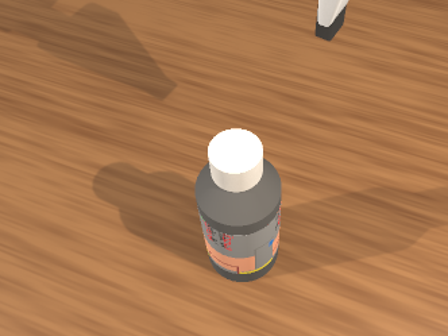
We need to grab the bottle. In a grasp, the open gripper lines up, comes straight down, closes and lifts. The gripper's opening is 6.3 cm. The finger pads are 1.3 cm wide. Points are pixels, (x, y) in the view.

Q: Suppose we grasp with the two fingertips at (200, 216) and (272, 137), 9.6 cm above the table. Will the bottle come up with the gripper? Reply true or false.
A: true
